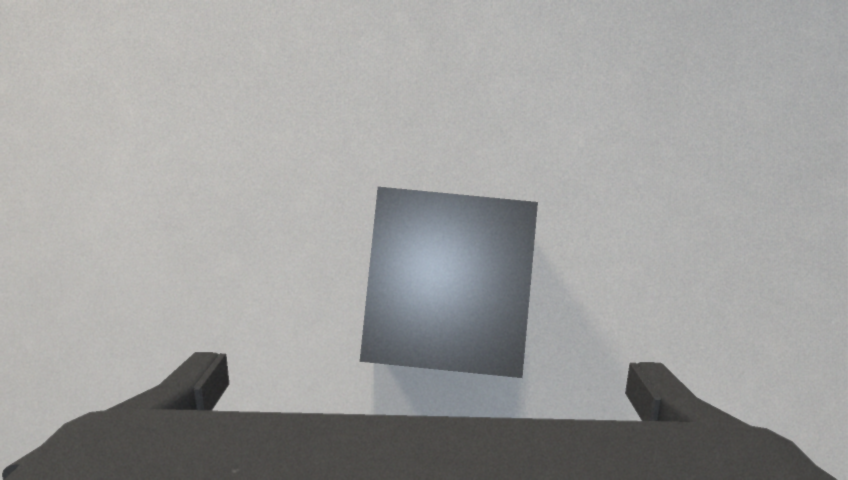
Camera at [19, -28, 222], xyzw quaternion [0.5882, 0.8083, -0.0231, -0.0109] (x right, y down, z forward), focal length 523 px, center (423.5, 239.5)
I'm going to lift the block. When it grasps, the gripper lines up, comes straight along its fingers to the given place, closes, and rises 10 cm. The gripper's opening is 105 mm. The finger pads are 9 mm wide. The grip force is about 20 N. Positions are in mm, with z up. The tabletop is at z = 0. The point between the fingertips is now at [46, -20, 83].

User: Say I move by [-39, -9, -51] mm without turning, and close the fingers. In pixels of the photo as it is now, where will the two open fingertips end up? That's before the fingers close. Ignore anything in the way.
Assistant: [294, 231] and [582, 237]

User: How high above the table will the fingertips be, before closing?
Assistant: 32 mm

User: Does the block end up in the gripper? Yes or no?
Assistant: Yes

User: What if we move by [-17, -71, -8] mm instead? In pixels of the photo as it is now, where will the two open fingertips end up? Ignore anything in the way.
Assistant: [23, 227] and [390, 235]

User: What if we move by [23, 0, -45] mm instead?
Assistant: [256, 405] and [558, 413]
